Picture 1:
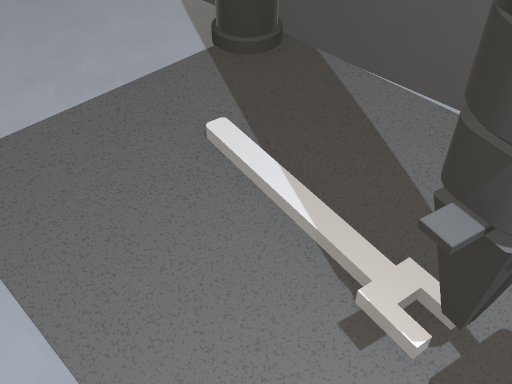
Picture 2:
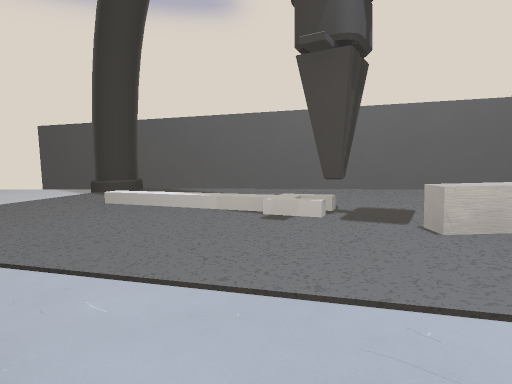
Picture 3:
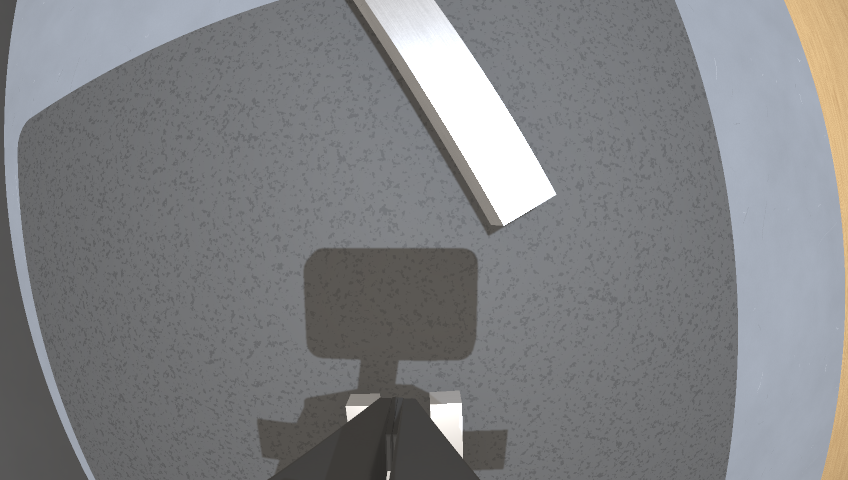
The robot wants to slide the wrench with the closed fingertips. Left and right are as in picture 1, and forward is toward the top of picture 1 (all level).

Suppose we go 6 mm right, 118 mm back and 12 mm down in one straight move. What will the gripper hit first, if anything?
The solid steel bar
